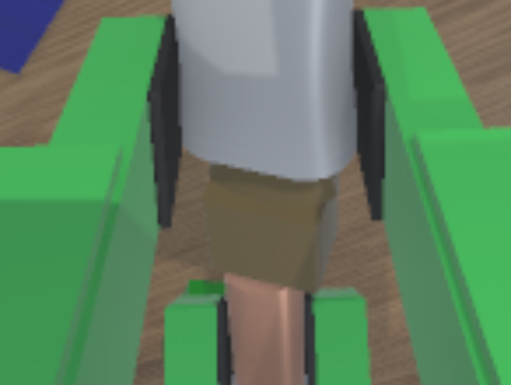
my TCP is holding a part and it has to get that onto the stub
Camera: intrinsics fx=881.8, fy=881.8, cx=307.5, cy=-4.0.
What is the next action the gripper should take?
Turn the part 19° counterclockwise, as seen from its back end. Move the part 2 mm left. Then push it straight on.
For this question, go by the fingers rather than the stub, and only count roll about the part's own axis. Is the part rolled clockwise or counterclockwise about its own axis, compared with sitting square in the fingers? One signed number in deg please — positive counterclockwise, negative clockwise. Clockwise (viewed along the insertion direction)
-19
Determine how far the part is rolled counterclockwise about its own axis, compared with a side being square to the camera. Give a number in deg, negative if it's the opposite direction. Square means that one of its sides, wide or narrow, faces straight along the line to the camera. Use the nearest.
-20
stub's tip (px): (263, 270)
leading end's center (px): (275, 247)
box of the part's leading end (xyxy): [208, 204, 339, 295]
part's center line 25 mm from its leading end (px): (270, 162)
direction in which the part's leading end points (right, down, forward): [0.01, 0.79, 0.62]
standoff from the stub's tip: 7 mm
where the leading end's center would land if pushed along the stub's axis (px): (276, 269)
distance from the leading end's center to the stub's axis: 2 mm
